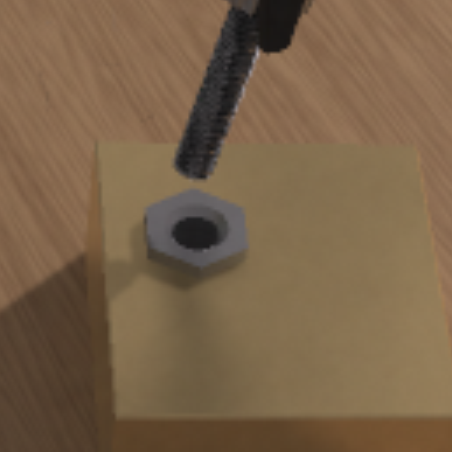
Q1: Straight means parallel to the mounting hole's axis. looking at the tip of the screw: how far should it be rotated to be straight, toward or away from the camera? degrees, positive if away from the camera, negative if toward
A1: +8°
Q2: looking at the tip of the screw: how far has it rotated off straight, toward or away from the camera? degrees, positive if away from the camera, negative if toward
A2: -8°
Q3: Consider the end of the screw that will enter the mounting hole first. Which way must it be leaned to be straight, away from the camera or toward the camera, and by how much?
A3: Away from the camera, 8°
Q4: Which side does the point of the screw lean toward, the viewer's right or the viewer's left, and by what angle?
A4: The viewer's left, 12°
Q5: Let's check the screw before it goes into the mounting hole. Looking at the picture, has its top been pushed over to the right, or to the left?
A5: Right
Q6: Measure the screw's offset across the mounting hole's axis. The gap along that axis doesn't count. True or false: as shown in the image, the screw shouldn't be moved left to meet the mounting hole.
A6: True
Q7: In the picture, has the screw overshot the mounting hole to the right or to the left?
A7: It has overshot to the left.
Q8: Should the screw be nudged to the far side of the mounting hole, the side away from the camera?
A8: No
